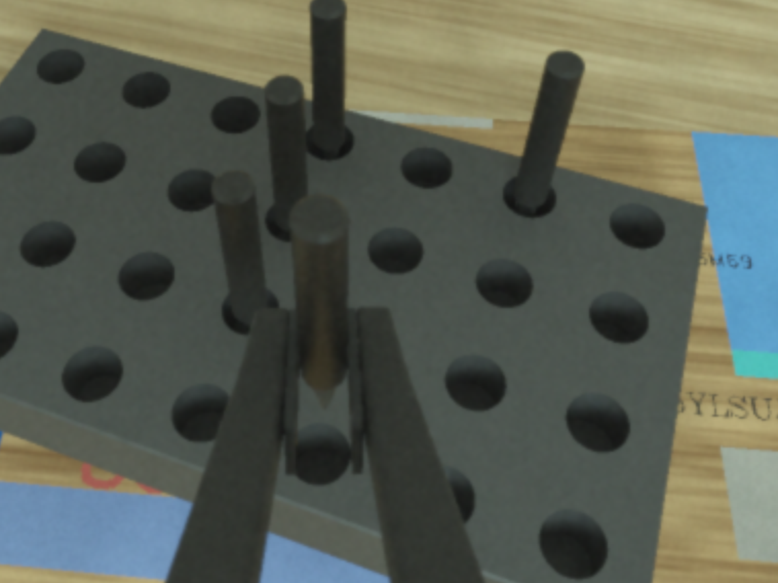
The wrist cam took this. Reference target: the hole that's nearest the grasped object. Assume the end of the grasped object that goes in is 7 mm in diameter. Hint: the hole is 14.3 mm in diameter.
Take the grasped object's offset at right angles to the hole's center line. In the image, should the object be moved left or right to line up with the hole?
Left
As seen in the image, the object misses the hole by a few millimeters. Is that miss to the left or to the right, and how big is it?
To the right, 2 mm
